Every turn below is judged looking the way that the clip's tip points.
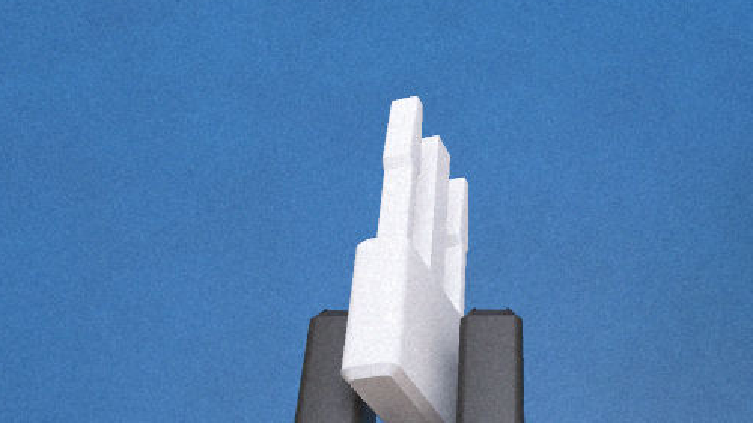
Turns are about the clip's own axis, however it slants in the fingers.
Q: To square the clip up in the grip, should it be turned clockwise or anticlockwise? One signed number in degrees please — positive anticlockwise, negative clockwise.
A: -16
